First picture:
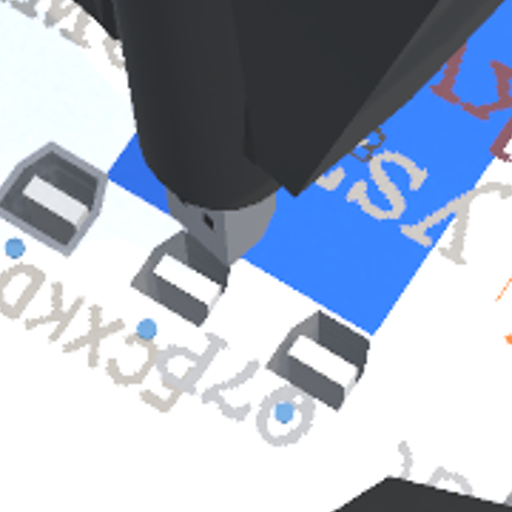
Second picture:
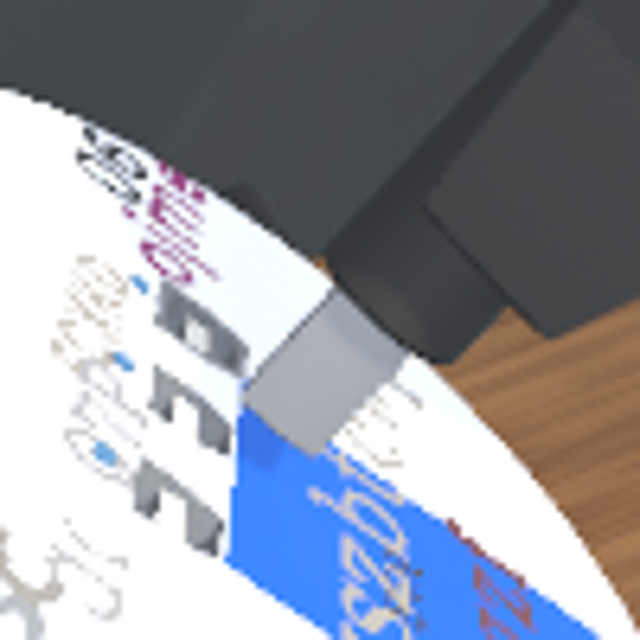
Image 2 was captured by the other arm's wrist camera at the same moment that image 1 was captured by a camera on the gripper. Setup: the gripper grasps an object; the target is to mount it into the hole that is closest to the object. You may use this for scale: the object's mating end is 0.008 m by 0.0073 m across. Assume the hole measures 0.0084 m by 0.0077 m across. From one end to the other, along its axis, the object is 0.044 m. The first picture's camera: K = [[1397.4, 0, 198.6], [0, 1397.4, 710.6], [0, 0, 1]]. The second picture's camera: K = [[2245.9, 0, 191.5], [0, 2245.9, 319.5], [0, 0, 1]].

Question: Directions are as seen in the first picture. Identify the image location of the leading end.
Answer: [227, 217]
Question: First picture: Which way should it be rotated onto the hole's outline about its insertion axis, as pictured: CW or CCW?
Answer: CCW
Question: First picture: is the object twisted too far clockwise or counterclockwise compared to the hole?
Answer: clockwise
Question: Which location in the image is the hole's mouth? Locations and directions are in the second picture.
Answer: [191, 413]
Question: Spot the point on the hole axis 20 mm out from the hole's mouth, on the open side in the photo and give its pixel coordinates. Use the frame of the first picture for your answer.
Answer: [166, 163]
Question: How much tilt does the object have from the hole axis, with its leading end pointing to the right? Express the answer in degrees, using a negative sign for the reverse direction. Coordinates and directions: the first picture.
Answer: -1
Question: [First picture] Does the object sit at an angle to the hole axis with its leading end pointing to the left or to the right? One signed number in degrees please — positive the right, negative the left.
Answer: -1
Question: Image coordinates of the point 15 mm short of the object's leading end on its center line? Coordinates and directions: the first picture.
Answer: [218, 118]
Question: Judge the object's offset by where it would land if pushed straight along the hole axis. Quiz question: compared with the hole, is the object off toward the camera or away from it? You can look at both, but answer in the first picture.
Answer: Away from it
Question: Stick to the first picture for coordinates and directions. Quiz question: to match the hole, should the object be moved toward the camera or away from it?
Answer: Toward it
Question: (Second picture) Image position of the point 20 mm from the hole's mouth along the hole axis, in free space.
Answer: [355, 221]
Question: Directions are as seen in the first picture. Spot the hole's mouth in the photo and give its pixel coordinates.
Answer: [185, 275]
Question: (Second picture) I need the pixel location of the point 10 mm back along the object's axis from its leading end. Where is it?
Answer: [369, 323]
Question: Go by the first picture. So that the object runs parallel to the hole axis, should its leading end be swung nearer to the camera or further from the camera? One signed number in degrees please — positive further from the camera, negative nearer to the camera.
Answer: 3
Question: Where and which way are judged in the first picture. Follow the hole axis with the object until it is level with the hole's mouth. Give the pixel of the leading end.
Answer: [229, 241]
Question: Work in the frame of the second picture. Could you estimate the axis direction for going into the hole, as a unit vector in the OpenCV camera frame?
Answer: [-0.60, 0.72, 0.34]
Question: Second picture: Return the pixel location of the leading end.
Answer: [282, 416]
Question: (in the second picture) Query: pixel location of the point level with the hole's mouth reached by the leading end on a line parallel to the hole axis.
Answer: [243, 461]
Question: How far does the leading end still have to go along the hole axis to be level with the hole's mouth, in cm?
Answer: 0.48 cm
